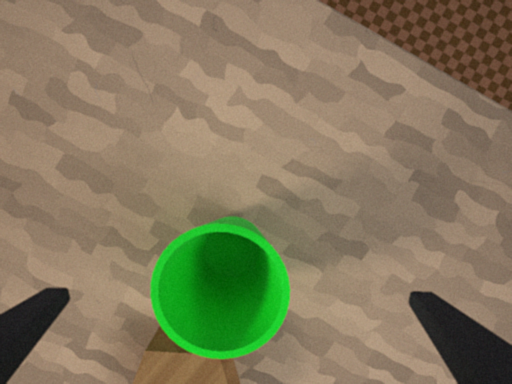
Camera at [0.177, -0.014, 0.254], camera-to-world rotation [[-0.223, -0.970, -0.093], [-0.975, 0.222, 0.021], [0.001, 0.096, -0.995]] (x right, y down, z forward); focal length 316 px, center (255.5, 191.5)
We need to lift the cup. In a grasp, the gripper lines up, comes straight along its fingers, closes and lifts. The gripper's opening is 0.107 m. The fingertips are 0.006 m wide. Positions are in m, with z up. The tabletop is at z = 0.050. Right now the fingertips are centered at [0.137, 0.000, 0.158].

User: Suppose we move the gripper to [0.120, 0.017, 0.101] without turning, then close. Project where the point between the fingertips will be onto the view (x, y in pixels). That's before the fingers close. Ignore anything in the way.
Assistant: [219, 285]

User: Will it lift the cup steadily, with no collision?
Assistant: Yes

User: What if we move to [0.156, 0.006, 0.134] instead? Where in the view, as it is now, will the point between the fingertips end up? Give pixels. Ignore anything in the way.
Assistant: [216, 226]

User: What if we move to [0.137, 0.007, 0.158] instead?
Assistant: [218, 300]
